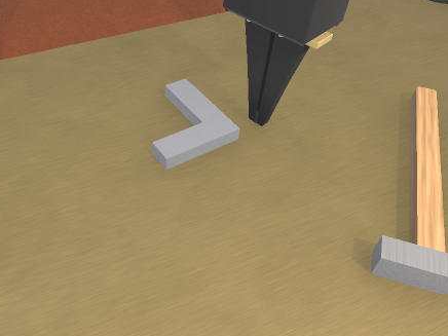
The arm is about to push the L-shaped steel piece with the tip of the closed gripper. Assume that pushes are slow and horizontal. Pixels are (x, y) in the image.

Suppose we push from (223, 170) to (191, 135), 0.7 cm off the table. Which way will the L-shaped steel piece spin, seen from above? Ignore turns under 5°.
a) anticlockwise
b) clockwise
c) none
b
